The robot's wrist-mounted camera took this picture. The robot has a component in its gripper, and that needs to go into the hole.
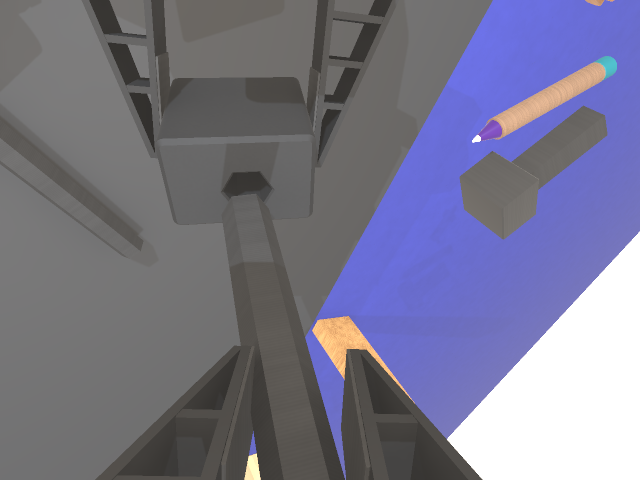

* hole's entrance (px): [248, 191]
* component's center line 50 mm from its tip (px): [279, 369]
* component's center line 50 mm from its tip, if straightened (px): [250, 373]
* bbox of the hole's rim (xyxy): [224, 173, 271, 208]
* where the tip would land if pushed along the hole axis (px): [245, 200]
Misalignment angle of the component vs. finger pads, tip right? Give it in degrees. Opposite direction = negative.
-15
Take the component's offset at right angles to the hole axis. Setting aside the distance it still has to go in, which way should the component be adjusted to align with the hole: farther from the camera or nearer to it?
Nearer
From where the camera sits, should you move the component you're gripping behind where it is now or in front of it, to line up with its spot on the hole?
In front
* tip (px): [245, 211]
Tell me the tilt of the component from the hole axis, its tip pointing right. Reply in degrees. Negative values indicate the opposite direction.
-6
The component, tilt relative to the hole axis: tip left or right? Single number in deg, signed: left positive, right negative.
6
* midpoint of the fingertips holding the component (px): [299, 388]
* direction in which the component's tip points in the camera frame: [-0.26, -0.67, 0.70]
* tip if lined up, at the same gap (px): [248, 202]
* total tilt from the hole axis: 6°
